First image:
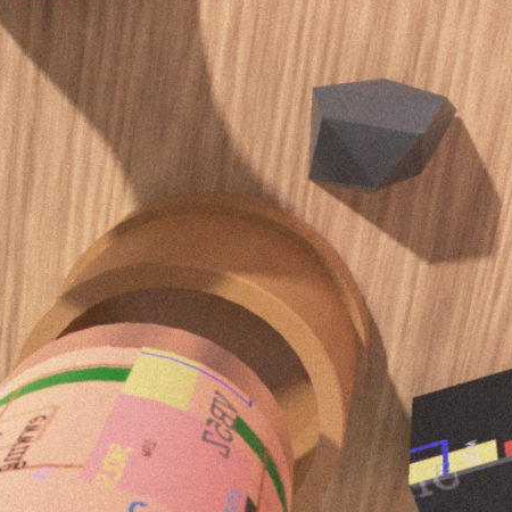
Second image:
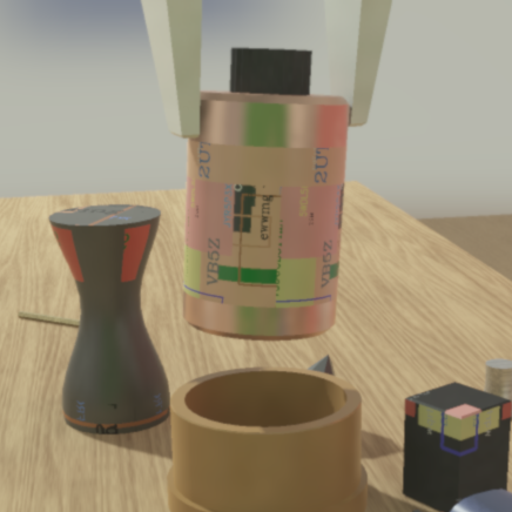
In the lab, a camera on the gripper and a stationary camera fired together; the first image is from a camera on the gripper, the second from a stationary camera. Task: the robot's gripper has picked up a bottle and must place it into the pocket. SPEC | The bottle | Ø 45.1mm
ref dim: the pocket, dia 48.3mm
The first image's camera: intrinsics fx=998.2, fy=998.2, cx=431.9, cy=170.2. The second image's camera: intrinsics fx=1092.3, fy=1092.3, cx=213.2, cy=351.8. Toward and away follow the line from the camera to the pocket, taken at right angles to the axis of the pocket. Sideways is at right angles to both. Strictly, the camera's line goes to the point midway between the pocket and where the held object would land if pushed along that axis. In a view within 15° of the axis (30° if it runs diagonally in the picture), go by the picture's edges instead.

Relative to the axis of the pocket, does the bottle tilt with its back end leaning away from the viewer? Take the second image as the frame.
Yes

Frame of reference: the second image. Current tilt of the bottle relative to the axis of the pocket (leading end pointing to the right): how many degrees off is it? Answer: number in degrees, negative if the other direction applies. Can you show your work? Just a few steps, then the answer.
Leading end at [258, 324]
50 mm back along its center line: [266, 152]
If it were straight, that would be at [255, 153]
The difference has a component of 11.3 px to the right
At about 3.54 px/mm, that's 11.3 / 3.54 = 3.2 mm
Its back end leans asin(3.2 / 50) = 4° that way, so its leading end points to the left
Answer: -4

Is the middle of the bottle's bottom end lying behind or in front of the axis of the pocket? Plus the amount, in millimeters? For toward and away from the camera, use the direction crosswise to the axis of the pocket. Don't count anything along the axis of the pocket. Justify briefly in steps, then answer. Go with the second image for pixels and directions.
The second image: leading end at [258, 324], pocket at [265, 396]
The first image: leading end at [140, 461], pocket at [176, 420]
Let g be the gap along the axis, d the offset away from the second image's camera, and s the offset to the right in the second image
s ≈ -1.6 mm
In the second image it looks 21.6 mm out along the axis: 0.94 g + 0.35 d = 21.6
In the first image it looks 7.3 mm out along the axis: 0.54 g - 0.84 d - 0.09 s = 7.3
Solving: g = 21.1 mm, d = 5.0 mm
Answer: Behind, 5.0 mm
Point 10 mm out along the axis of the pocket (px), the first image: [161, 452]
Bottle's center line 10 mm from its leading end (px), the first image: [125, 498]
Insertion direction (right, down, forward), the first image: [0.00, -0.27, 0.96]
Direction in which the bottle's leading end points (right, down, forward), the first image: [-0.08, -0.24, 0.97]
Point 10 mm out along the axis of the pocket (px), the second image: [264, 365]
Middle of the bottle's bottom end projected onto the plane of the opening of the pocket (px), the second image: [259, 391]
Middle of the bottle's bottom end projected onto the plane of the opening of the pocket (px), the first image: [175, 391]
